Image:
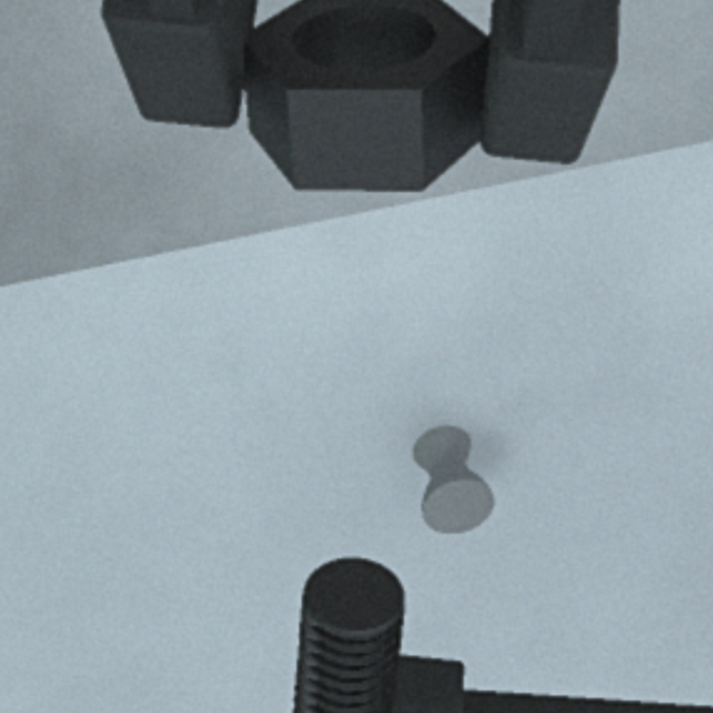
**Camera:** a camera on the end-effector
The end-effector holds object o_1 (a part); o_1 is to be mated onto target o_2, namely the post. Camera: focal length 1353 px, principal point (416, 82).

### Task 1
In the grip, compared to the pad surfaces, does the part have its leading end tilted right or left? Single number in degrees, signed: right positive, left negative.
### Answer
6.4
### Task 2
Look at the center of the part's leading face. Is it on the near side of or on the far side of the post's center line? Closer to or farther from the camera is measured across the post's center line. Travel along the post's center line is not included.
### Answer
Near side
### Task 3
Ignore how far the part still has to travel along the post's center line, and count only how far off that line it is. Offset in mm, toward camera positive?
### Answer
3.0 mm
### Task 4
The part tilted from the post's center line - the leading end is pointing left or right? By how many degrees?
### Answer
6.5° right
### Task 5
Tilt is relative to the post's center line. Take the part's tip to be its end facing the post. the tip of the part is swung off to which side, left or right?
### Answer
right
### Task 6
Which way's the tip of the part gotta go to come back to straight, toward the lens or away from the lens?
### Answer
Toward
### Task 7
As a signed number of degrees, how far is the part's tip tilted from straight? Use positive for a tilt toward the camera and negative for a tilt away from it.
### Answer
-4.6°
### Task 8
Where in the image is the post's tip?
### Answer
(354, 592)
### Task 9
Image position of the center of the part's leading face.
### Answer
(368, 135)
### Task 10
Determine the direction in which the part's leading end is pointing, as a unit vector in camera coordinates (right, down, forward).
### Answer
[0.02, 0.88, 0.48]
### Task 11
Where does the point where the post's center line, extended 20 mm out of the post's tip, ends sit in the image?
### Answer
(368, 450)
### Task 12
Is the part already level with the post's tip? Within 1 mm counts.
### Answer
No
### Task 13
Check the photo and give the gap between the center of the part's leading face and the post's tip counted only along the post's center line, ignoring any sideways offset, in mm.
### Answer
58.7
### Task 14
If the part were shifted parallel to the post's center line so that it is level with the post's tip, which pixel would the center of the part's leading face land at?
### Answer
(327, 611)
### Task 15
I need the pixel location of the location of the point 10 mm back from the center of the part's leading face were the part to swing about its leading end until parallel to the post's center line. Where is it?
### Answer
(377, 35)
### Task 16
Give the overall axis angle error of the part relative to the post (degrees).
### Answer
8.0
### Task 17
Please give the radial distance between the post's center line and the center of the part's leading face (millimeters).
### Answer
4.1
